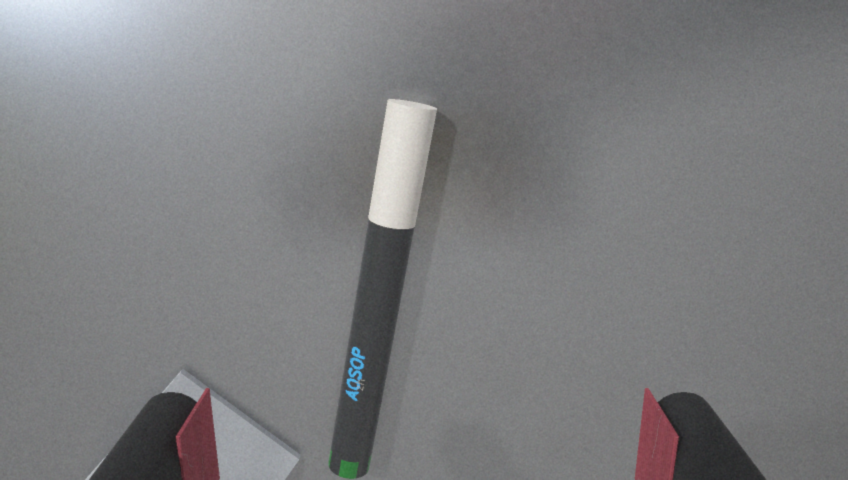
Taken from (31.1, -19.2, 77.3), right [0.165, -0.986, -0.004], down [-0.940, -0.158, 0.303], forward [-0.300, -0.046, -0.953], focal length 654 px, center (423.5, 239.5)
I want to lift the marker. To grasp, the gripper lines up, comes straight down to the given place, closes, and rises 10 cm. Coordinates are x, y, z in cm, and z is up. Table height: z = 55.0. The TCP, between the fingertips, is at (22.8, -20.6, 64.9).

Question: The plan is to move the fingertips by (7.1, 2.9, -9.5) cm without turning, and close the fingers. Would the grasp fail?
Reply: Yes.

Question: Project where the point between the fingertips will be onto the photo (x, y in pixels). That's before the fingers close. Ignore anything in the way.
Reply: (373, 63)

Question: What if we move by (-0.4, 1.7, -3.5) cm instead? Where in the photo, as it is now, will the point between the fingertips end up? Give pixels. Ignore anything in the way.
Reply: (362, 360)

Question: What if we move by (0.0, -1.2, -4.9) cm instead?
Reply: (467, 340)
